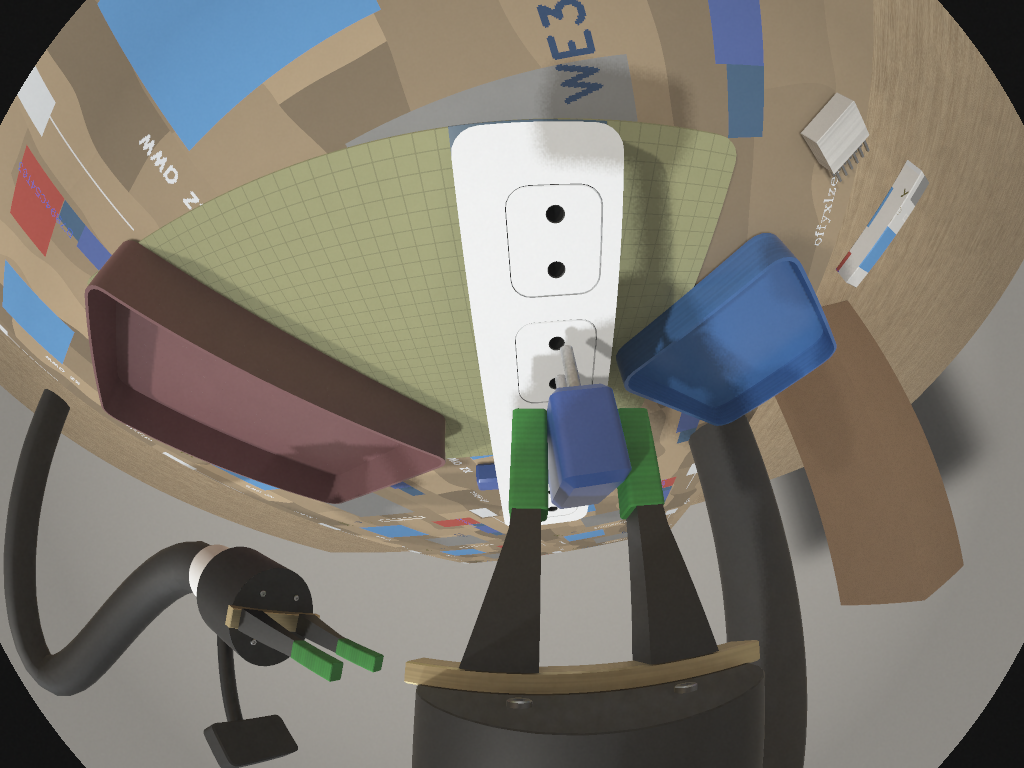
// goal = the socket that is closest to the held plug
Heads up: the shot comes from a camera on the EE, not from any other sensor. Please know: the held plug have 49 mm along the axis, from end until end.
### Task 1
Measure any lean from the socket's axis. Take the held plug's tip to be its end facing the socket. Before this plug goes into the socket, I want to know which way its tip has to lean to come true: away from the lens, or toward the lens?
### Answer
Away from the lens

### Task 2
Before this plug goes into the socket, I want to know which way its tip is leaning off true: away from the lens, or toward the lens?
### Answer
Toward the lens

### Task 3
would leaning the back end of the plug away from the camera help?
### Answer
no

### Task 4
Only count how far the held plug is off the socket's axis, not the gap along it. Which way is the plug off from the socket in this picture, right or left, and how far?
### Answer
Right, 2.4 mm

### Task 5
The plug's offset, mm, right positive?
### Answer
2.4 mm

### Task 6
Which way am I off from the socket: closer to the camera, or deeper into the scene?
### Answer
Closer to the camera.

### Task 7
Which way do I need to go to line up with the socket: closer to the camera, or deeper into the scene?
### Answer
Deeper into the scene.

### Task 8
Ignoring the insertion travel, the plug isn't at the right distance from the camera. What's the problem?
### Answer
It's too close to the camera.
